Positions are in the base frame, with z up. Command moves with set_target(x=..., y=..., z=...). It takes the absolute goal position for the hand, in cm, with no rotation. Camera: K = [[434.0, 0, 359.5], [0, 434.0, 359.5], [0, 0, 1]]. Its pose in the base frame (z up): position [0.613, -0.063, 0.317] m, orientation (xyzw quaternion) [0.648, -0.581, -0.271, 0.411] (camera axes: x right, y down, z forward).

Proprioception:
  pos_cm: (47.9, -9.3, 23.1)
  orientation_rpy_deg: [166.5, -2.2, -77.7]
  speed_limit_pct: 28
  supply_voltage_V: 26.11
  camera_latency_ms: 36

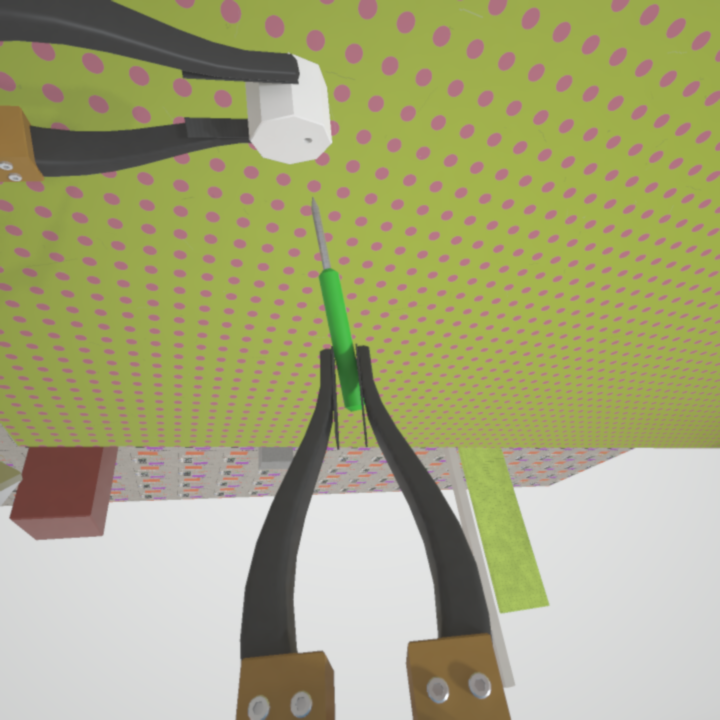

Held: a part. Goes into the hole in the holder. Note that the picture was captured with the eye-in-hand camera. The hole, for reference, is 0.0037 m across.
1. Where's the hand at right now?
(47.9, -9.3, 23.1)
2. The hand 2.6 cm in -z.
set_target(x=47.9, y=-9.3, z=20.5)
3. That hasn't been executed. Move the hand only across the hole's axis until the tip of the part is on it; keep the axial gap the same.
set_target(x=47.8, y=-9.3, z=23.0)
